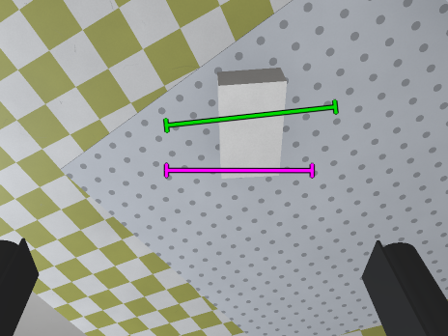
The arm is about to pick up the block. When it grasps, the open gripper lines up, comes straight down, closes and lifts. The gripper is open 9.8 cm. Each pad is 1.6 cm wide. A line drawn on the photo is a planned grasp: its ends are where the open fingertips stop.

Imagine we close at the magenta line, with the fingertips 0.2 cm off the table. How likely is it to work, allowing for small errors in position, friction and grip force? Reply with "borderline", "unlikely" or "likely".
unlikely
